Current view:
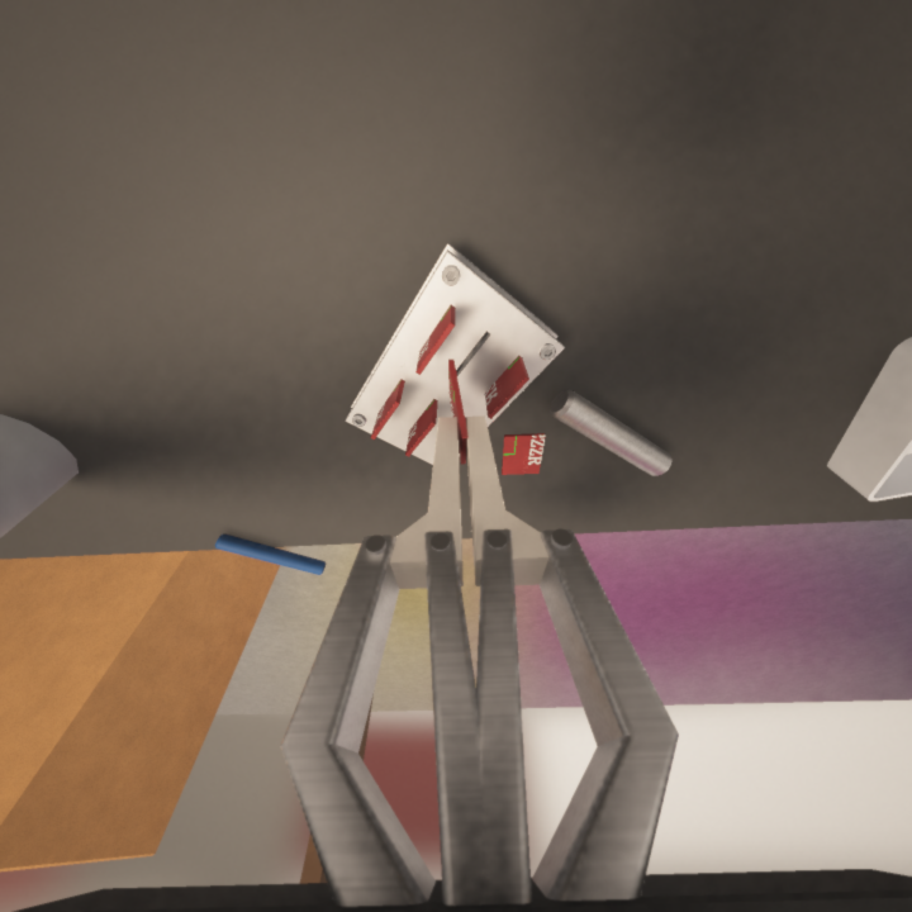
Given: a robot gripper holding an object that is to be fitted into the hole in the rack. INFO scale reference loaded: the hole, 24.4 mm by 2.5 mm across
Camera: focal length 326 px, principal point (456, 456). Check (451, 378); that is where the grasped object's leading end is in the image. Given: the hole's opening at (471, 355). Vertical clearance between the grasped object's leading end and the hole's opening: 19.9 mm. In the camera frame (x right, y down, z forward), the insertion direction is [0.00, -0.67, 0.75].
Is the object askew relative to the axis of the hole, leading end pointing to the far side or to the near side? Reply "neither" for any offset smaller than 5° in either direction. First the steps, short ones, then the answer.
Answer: If it were straight, the object would be seen about 28° from end-on
It's seen about 55° from end-on
Its back end leans 55 - 28 = 27° to the far side, so its leading end points to the near side
Final answer: Near side

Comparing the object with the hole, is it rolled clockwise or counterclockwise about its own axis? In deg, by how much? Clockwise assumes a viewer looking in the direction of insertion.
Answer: Counterclockwise, 37°

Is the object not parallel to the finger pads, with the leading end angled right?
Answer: No

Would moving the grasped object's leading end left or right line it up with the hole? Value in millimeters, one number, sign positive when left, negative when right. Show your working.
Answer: Leading end at (451, 378), hole at (471, 355)
Gap along the axis ≈ 19.9 mm
Pushed straight in, it lands at (451, 356)
Its miss has a component of 19.8 px left
Scale that way ≈ 2.27 px/mm
Offset = 19.8 / 2.27 = 8.7 mm
Final answer: -8.7

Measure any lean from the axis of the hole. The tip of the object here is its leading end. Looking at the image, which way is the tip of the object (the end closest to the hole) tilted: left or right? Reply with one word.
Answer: left

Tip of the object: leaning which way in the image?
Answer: Left
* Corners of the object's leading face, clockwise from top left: (448, 359), (453, 358), (453, 395), (449, 395)
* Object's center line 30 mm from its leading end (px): (463, 447)
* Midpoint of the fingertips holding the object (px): (462, 432)
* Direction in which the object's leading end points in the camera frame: [-0.15, -0.91, 0.38]
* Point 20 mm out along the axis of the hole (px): (473, 377)
